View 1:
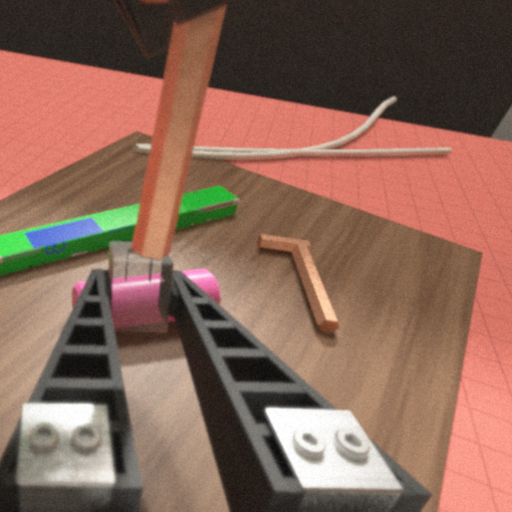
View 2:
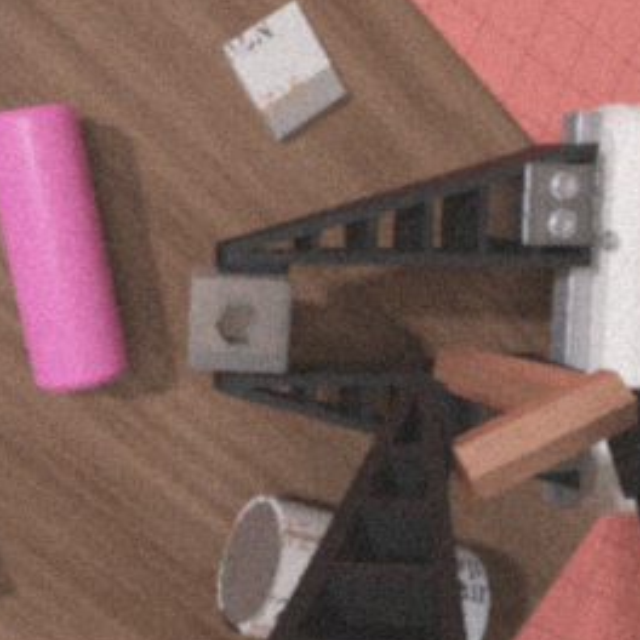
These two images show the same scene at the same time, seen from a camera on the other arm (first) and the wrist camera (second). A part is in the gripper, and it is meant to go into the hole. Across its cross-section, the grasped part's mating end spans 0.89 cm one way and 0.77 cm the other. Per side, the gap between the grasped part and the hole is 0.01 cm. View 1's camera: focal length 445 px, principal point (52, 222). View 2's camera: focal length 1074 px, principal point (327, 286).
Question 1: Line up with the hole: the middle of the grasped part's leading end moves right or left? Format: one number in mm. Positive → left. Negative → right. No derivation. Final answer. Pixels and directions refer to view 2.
+40

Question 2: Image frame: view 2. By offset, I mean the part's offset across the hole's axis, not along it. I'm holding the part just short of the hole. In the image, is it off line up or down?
down

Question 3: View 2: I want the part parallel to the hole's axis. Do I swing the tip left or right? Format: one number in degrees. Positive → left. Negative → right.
-5.7

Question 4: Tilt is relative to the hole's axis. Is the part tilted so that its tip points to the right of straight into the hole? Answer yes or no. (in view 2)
no

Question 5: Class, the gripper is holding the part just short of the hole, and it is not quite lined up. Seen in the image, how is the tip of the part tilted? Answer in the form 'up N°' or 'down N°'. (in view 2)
down 4.9°

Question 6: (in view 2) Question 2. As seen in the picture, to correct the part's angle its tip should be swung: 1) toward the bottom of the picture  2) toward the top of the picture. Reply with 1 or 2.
2
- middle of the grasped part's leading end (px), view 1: (150, 252)
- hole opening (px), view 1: (139, 251)
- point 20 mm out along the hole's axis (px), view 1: (144, 191)
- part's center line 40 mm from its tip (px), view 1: (187, 72)
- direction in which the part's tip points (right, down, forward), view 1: [-0.10, 0.92, 0.38]
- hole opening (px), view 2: (238, 325)
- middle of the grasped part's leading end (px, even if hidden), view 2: (453, 368)
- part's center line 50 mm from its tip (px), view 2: (568, 401)
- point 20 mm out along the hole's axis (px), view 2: (242, 341)
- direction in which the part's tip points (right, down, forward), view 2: [-0.21, -0.02, 0.98]
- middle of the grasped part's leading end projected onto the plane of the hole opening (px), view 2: (437, 355)
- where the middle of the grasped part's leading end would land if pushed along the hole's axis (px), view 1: (145, 307)

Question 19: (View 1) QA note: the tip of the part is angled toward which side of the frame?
Left

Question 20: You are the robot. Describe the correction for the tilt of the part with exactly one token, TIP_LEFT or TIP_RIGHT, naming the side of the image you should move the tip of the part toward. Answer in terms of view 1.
TIP_RIGHT
